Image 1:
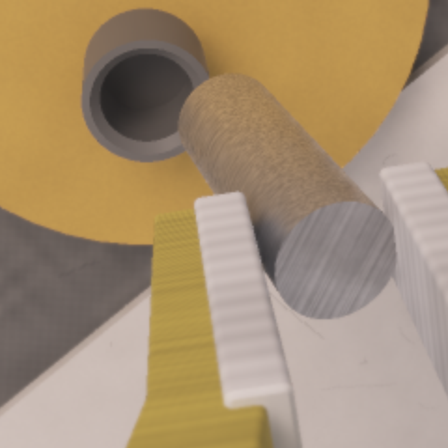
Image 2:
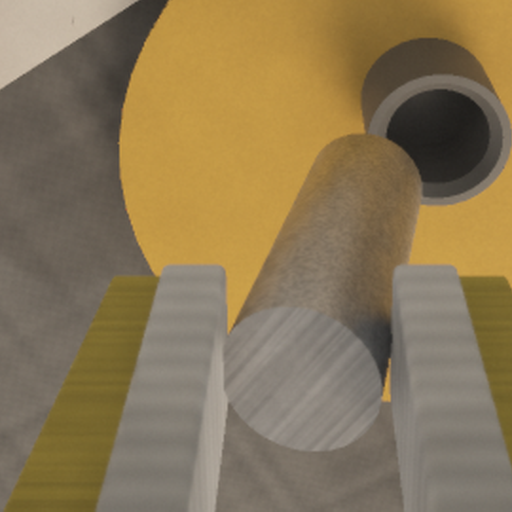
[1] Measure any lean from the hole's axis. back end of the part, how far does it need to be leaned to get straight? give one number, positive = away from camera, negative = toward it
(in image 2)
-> +5°
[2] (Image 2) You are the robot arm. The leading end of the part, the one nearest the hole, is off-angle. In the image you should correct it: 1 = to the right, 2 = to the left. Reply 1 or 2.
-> 2
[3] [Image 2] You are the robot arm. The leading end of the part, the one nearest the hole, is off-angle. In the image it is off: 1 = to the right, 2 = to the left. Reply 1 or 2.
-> 1
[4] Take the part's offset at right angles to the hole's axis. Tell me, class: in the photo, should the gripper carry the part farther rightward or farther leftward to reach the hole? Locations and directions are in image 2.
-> It should carry it farther rightward.
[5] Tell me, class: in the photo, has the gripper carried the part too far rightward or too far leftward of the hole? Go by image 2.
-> It has carried it too far leftward.
